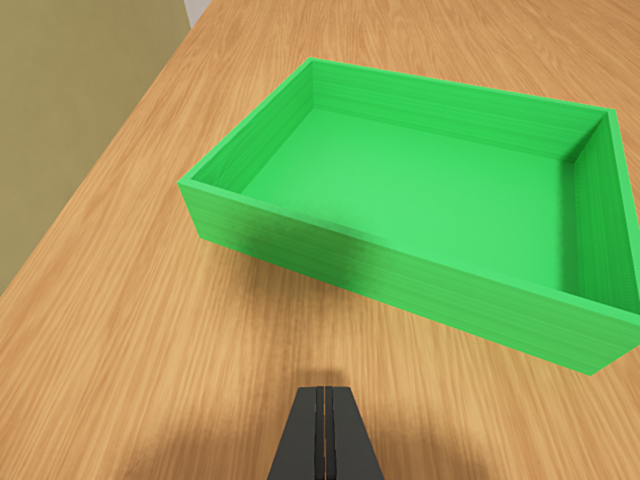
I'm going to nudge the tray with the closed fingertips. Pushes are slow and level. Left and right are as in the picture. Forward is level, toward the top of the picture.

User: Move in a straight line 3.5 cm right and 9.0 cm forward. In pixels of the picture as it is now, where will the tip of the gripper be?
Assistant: (394, 201)

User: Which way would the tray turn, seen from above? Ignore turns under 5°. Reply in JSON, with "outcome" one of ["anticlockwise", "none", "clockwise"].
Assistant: {"outcome": "none"}
